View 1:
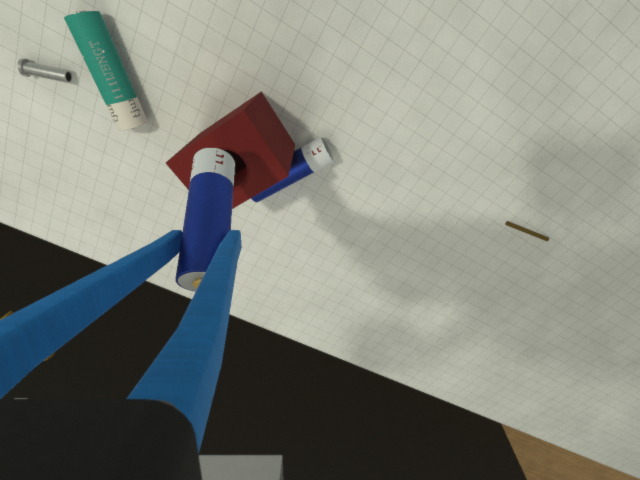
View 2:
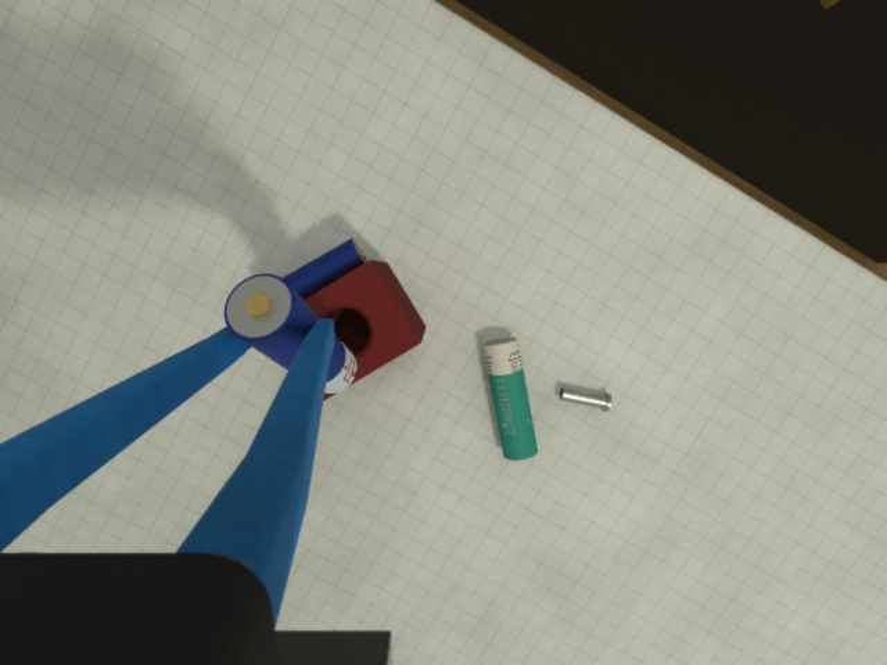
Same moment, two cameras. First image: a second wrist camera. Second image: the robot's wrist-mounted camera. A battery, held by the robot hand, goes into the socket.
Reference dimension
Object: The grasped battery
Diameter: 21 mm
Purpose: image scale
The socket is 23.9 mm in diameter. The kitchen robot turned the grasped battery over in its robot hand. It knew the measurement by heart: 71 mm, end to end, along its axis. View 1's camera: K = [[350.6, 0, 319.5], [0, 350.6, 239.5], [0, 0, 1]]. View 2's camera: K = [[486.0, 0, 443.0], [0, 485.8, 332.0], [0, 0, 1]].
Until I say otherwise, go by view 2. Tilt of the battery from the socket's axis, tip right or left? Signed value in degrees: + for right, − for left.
+5
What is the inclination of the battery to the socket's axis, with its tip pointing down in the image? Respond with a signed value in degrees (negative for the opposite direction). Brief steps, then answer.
Tip at [332, 369]
50 mm back along its center line: [286, 329]
If it were straight, that would be at [296, 400]
The difference has a component of 68.0 px up in the image
At about 3.06 px/mm, that's 68.0 / 3.06 = 22.2 mm
Its tail end leans asin(22.2 / 50) = 26° that way, so its tip points down in the image
Final answer: +26
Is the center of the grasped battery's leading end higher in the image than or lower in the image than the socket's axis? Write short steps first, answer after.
Tip at [332, 369], socket at [344, 333]
Gap along the axis ≈ 22.6 mm
Pushed straight in, it lands at [343, 359]
Its miss has a component of 26.6 px down in the image
Scale that way ≈ 2.12 px/mm
Offset = 26.6 / 2.12 = 12.5 mm
Final answer: lower
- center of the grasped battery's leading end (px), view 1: [214, 162]
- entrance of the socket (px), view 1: [226, 170]
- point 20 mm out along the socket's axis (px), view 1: [218, 182]
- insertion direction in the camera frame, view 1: [0.00, -0.51, 0.86]
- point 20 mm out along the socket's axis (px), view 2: [334, 339]
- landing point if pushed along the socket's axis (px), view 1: [224, 149]
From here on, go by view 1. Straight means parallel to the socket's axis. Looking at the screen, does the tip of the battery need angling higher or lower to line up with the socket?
Lower
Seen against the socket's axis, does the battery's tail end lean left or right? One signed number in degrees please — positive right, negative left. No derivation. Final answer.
+5
